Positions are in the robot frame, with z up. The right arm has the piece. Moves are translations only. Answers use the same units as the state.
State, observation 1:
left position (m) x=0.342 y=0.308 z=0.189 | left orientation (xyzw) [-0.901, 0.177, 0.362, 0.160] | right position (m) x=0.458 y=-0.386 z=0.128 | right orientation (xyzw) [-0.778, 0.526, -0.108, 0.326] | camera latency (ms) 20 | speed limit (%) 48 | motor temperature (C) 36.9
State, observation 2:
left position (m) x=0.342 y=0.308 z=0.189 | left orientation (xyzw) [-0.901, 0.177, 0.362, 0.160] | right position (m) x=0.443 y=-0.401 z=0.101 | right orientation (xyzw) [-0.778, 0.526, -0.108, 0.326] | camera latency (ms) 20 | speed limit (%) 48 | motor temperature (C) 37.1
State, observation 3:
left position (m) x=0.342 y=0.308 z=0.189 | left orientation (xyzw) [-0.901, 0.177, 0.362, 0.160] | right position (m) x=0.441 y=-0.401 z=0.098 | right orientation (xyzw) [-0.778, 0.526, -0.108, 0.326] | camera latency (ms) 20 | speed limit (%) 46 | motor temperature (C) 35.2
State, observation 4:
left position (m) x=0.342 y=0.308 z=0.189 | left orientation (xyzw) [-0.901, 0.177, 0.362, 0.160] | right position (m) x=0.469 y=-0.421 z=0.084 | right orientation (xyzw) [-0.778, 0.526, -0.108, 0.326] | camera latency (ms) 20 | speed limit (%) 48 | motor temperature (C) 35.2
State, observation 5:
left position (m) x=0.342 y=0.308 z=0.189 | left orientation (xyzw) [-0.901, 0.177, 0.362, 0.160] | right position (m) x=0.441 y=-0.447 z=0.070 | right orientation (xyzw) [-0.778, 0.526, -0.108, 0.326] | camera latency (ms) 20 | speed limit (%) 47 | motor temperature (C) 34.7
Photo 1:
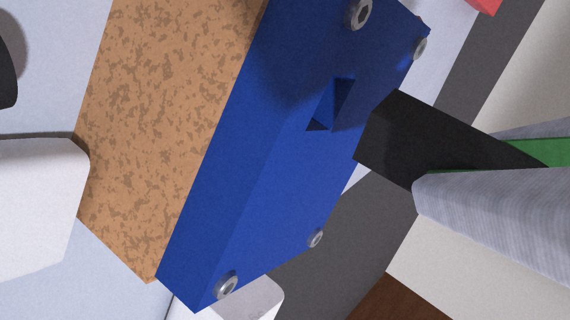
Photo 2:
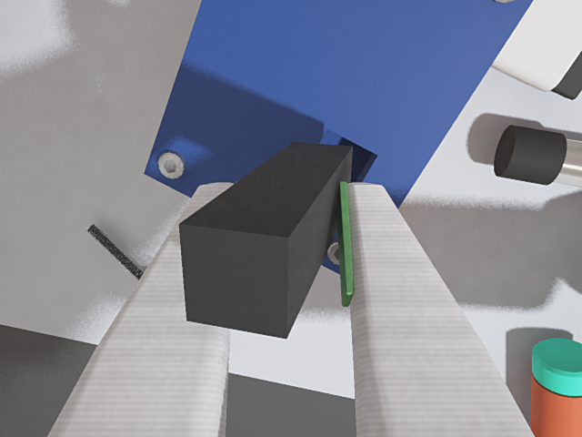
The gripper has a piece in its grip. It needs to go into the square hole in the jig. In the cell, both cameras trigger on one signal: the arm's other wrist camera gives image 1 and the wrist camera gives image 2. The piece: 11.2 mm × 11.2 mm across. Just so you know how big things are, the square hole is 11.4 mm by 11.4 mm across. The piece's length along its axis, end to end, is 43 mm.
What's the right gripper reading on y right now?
-0.447 m
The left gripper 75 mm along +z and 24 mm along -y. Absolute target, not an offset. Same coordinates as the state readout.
x=0.342 y=0.284 z=0.264
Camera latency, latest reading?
20 ms
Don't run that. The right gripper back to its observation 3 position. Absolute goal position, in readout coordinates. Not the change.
x=0.441 y=-0.401 z=0.098
